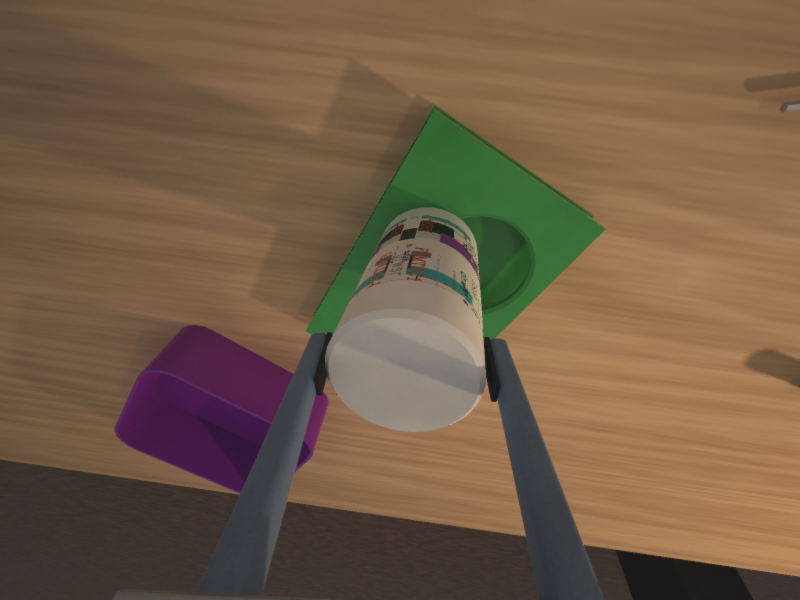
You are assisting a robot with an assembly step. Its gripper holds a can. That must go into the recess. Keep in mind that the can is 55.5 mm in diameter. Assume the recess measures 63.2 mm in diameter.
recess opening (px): (475, 268)
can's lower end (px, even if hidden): (427, 253)
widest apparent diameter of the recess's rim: 110 px
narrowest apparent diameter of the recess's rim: 94 px
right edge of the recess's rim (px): (531, 265)
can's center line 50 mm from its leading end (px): (418, 299)
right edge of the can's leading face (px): (473, 251)
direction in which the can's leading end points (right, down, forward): [0.15, -0.52, 0.84]
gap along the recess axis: 2.0 mm
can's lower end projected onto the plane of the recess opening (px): (427, 252)
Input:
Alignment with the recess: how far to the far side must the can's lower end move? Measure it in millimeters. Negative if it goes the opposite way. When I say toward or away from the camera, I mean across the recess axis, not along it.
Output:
13.2
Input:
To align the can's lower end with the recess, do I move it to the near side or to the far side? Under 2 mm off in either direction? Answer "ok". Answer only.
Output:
far side
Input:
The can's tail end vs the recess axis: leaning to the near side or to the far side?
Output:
near side
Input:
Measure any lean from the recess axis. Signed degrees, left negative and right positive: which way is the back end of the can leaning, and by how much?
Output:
-3°
